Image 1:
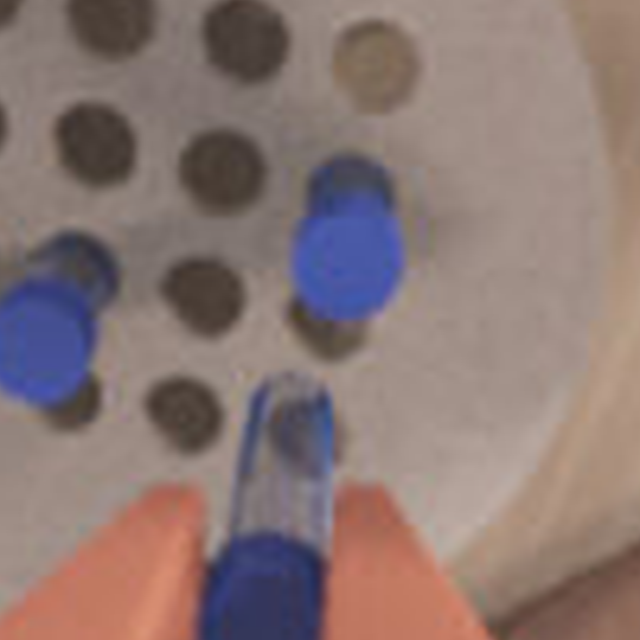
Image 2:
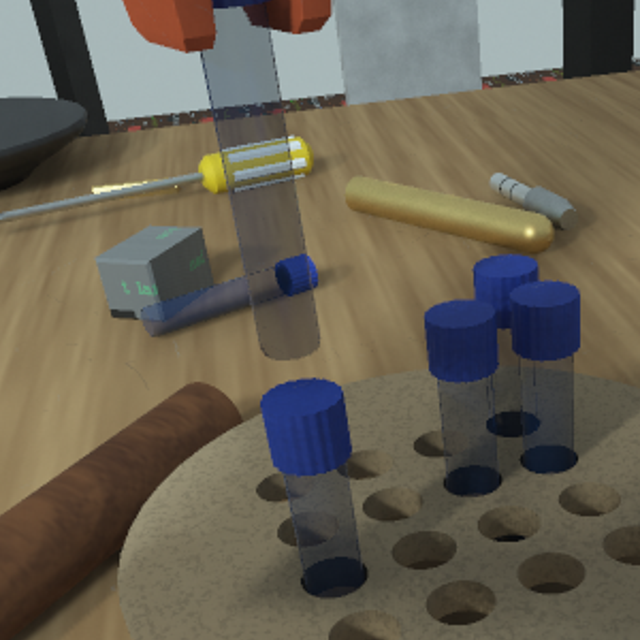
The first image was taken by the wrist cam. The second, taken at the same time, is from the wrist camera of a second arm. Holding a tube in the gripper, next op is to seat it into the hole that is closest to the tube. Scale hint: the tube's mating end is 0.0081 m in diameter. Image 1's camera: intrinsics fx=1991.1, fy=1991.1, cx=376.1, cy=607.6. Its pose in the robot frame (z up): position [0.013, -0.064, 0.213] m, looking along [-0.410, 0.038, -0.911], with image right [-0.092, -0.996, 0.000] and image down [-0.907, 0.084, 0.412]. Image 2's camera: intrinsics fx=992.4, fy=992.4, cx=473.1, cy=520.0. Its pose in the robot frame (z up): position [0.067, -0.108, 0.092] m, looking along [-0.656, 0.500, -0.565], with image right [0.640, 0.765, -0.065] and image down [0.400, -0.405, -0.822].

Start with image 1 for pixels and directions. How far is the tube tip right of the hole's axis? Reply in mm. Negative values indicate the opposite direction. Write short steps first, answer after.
Tip at (291, 410), hole at (327, 321)
Gap along the axis ≈ 28.1 mm
Pushed straight in, it lands at (301, 325)
Its miss has a component of 24.7 px left
Scale that way ≈ 9.48 px/mm
Offset = 24.7 / 9.48 = 2.6 mm
Answer: -2.6
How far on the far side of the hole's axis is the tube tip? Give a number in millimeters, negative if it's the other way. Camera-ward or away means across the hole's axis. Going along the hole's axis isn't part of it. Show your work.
Image 1: tip at (291, 410), hole at (327, 321)
Image 2: tip at (291, 348), hole at (308, 528)
Let g be the gap along the axis, d the offset away from image 1's camera, and s the offset to the right in image 1
s ≈ -2.6 mm
In image 1 it looks 8.4 mm out along the axis: 0.28 g + 0.96 d + 0.02 s = 8.4
In image 2 it looks 24.1 mm out along the axis: 0.83 g + 0.54 d - 0.14 s = 24.1
Solving: g = 28.2 mm, d = 0.6 mm
Answer: 0.6
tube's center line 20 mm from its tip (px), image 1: (282, 487)
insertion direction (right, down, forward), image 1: [0.00, -0.41, 0.91]
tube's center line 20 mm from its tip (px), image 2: (263, 198)
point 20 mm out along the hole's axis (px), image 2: (285, 409)
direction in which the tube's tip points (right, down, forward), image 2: [0.07, 0.82, 0.57]
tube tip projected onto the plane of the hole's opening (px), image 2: (323, 520)
